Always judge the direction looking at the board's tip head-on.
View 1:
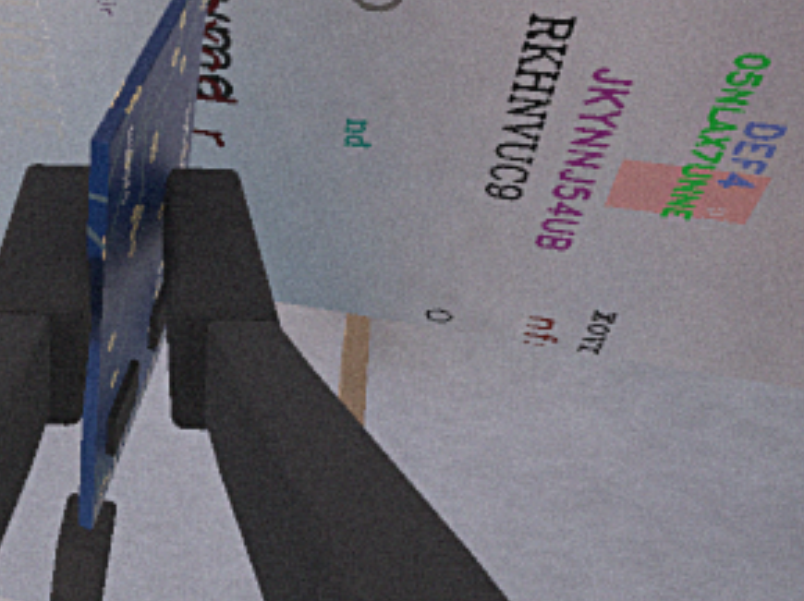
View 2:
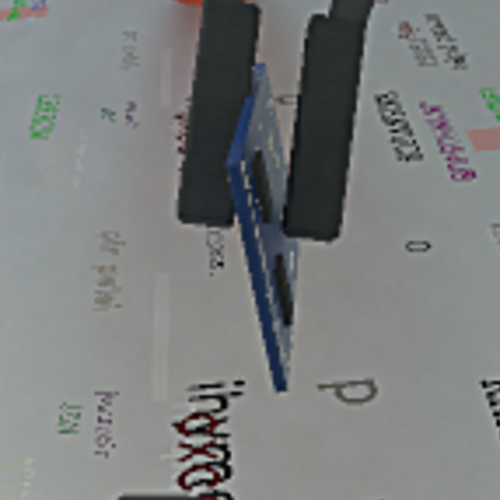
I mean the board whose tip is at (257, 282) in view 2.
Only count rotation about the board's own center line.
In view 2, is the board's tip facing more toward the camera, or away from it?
Toward
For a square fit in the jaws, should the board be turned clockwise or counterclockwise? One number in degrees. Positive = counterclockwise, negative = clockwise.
-19
